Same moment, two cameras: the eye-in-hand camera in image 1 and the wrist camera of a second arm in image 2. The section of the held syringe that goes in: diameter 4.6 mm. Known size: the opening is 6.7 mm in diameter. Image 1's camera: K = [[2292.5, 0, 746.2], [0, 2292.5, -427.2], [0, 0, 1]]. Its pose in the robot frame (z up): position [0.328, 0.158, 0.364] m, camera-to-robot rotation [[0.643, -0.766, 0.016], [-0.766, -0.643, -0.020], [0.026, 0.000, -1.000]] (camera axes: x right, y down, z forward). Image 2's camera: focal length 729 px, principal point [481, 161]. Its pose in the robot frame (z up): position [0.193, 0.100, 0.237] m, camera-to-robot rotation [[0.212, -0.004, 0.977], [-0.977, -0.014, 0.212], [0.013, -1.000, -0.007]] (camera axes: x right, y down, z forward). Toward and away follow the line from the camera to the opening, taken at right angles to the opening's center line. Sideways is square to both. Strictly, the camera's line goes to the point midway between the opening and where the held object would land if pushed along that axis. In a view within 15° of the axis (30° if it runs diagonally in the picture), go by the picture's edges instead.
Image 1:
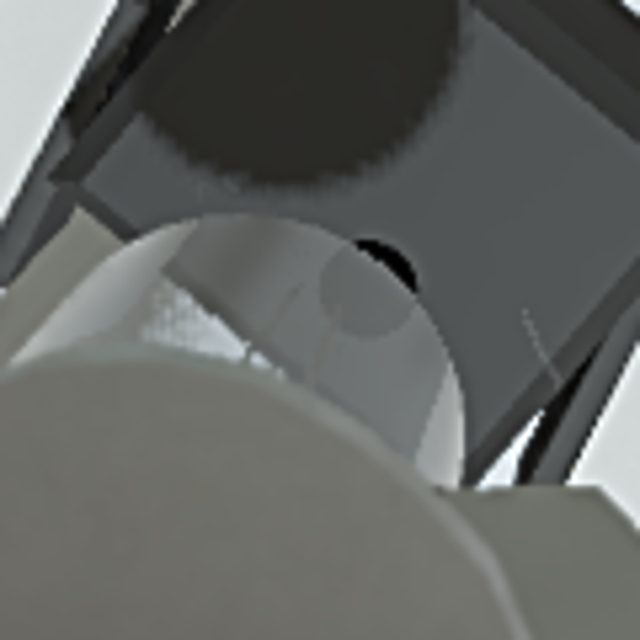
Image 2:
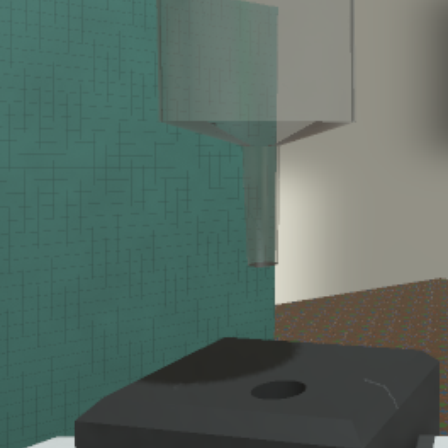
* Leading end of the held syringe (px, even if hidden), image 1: [308, 314]
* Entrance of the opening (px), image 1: [368, 289]
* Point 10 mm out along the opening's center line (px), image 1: [341, 342]
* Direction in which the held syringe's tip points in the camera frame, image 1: [0.00, -0.03, 1.00]
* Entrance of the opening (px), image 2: [278, 389]
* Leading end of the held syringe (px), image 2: [262, 264]
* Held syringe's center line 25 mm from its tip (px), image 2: [260, 66]
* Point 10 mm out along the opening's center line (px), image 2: [277, 309]
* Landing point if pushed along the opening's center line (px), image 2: [264, 382]
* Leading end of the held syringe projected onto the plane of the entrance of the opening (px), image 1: [352, 235]

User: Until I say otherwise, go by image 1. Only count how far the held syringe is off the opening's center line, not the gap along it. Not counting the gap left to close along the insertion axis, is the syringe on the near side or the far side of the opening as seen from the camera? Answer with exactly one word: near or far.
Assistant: near

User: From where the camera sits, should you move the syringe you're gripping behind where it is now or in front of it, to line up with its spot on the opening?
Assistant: Behind

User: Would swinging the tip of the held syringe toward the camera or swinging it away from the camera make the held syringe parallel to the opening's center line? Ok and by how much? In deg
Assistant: 0°
